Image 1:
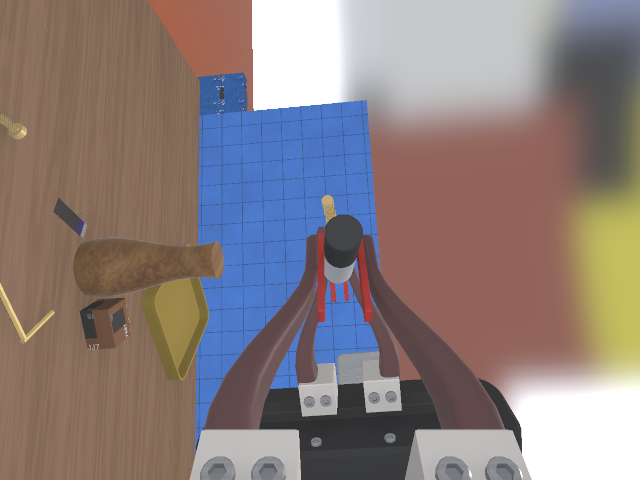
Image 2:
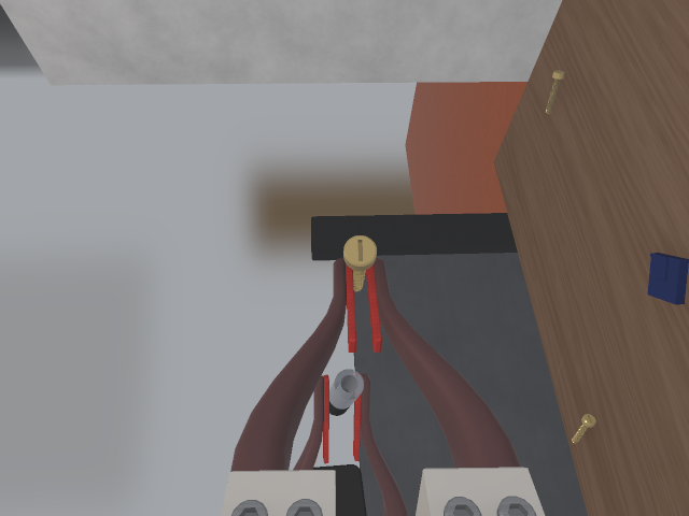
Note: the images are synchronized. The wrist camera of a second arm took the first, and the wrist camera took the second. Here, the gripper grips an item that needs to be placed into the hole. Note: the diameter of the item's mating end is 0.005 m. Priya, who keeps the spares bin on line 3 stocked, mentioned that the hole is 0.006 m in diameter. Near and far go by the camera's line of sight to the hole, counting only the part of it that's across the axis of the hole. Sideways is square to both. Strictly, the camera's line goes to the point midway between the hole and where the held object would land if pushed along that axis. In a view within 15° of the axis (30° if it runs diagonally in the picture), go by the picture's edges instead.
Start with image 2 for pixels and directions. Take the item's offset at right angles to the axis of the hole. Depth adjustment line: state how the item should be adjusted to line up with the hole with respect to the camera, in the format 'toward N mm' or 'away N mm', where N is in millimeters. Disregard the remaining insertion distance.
toward 29.8 mm

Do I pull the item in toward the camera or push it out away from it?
Pull it in toward the camera, 29.8 mm.

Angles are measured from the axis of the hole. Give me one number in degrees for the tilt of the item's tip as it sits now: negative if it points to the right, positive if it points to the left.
-3°

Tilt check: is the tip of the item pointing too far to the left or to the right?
right

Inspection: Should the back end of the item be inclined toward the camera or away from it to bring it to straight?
The back end should be inclined 9° away from the camera.

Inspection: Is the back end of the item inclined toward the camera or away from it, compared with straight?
The back end is inclined 9° toward the camera.
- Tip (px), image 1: (327,199)
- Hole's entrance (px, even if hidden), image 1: (337,269)
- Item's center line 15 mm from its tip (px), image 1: (330,216)
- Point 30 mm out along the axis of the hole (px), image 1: (335,286)
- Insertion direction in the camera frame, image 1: [0.00, -0.30, -0.95]
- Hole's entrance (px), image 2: (349,383)
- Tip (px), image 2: (356,285)
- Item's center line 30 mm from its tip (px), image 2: (359,256)
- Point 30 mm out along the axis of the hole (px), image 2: (362,363)
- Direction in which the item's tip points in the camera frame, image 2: [-0.01, 0.33, 0.94]
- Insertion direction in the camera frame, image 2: [-0.12, 0.44, 0.89]
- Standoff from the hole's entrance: 11.5 mm
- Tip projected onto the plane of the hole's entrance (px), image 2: (351,296)
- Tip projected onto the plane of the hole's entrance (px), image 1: (327,188)
